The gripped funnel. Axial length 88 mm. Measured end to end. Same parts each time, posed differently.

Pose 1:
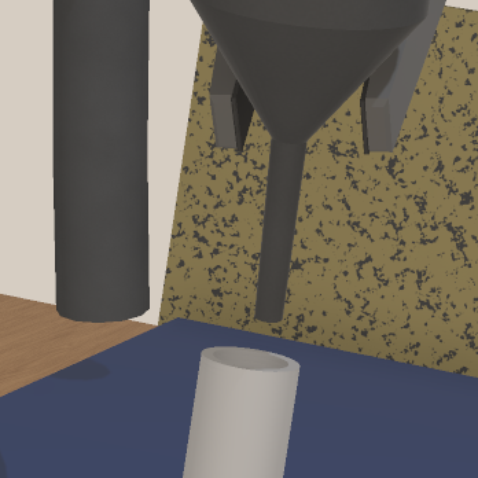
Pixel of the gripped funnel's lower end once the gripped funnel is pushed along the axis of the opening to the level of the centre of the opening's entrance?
(261,363)
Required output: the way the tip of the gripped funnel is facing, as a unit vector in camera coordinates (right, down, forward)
[-0.12, 0.96, 0.25]

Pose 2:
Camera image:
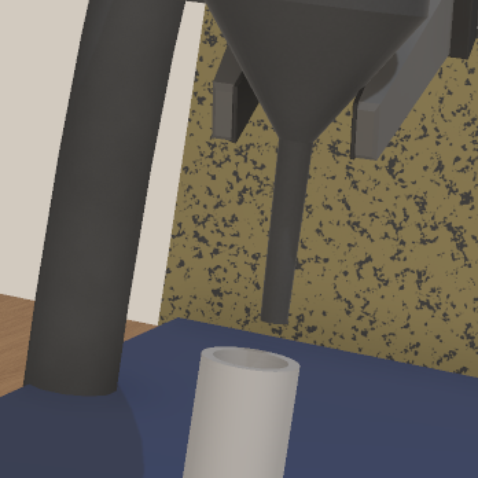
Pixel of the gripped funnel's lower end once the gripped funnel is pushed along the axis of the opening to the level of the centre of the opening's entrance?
(268,352)
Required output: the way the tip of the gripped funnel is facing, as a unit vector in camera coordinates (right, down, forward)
[-0.12, 0.99, 0.04]

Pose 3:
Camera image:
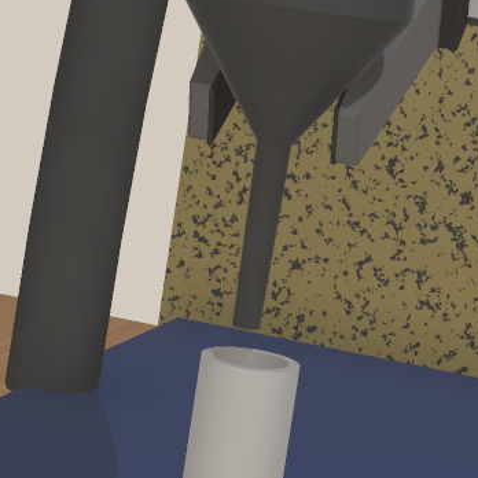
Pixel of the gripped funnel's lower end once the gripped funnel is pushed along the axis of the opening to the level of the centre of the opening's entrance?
(241,355)
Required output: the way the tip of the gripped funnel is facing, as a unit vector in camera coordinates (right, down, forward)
[-0.15, 0.99, 0.06]

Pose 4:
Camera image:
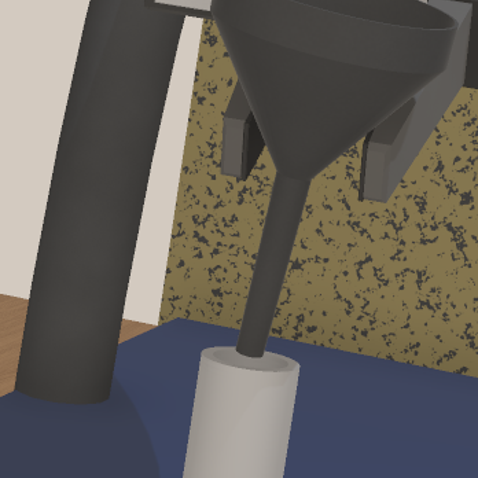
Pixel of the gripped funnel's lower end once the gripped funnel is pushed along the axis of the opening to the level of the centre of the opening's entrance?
(247,363)
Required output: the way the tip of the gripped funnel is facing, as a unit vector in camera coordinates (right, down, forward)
[-0.25, 0.95, 0.18]

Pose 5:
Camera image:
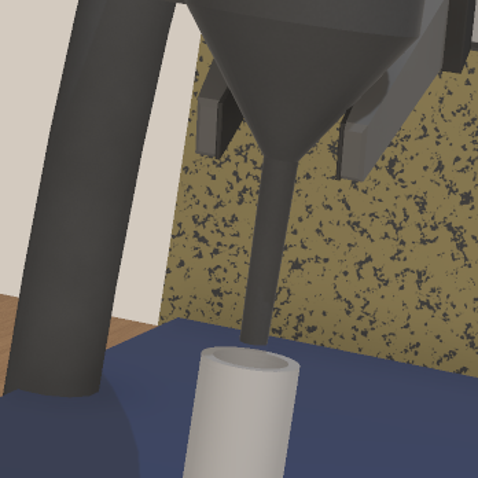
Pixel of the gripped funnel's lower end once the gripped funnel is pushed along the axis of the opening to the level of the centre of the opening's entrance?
(250,359)
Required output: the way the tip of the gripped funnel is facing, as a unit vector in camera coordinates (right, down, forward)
[-0.15, 0.99, 0.06]

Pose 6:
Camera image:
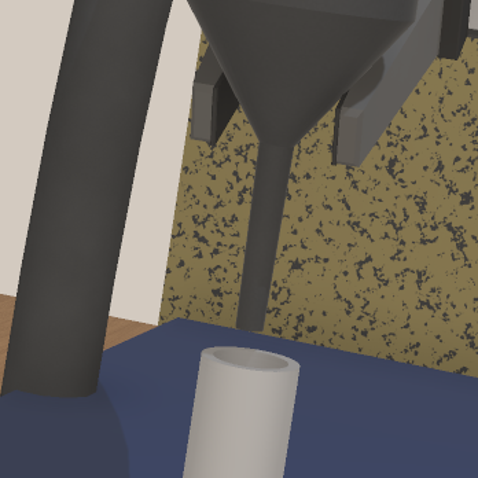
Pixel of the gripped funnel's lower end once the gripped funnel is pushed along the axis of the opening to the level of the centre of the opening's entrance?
(244,359)
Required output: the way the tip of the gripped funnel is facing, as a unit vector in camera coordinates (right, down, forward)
[-0.15, 0.99, 0.06]

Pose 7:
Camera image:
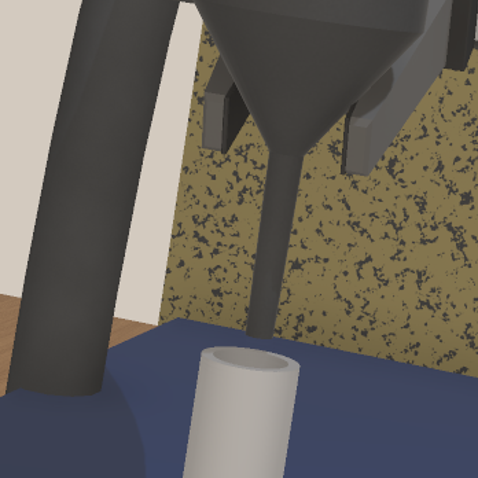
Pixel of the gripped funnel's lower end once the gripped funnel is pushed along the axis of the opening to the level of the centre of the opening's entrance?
(255,356)
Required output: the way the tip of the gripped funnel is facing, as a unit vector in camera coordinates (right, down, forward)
[-0.15, 0.99, 0.06]

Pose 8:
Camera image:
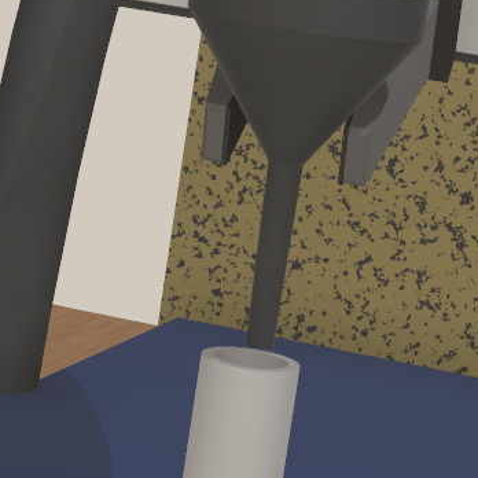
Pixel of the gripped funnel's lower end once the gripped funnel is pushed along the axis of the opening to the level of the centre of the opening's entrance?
(257,359)
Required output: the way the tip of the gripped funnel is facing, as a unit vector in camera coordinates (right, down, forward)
[-0.15, 0.98, 0.09]
